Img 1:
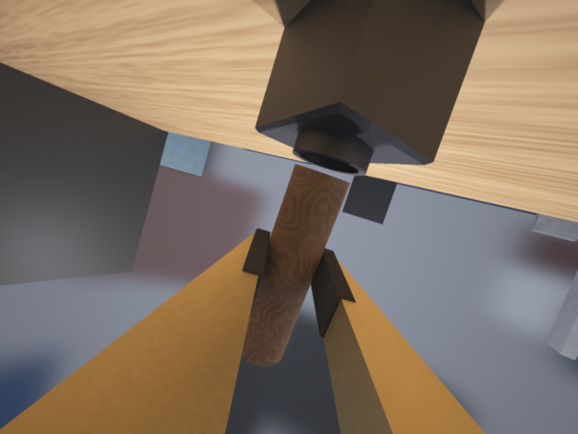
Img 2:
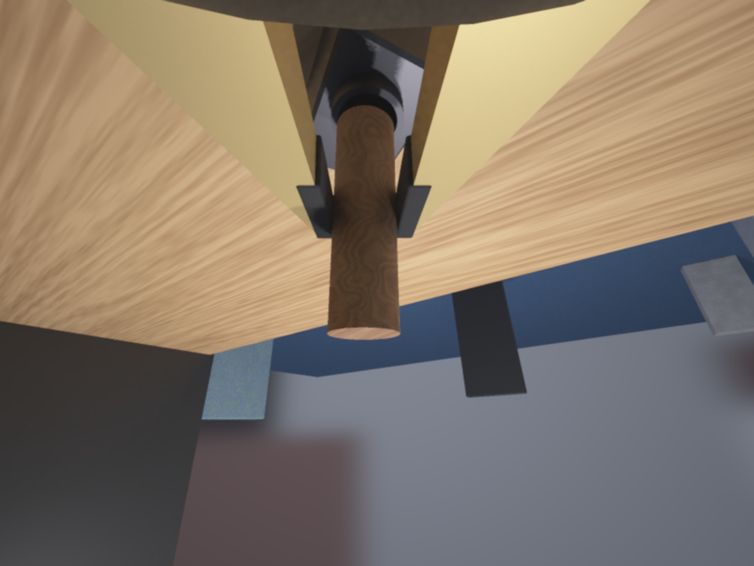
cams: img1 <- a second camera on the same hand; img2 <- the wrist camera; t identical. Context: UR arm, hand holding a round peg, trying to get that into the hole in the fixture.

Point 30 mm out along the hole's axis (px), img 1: x=306, y=230
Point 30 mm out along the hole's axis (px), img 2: x=368, y=174
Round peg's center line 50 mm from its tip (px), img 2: x=364, y=233
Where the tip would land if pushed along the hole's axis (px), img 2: x=365, y=122
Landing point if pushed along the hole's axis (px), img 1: x=325, y=162
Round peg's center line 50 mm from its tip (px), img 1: x=284, y=277
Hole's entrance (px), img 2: x=367, y=122
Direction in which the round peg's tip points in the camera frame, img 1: [0.33, -0.93, -0.19]
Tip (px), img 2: x=365, y=130
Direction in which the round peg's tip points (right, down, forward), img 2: [-0.01, -0.95, 0.32]
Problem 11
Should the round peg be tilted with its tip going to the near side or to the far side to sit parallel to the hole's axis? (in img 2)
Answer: Far side
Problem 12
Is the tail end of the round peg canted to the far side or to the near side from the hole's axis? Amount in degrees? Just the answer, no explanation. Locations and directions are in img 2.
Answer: Far side, 6.1 degrees
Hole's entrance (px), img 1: x=328, y=163
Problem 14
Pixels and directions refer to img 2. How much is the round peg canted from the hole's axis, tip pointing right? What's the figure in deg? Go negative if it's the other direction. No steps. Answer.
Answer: 1.1
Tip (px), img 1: x=322, y=173
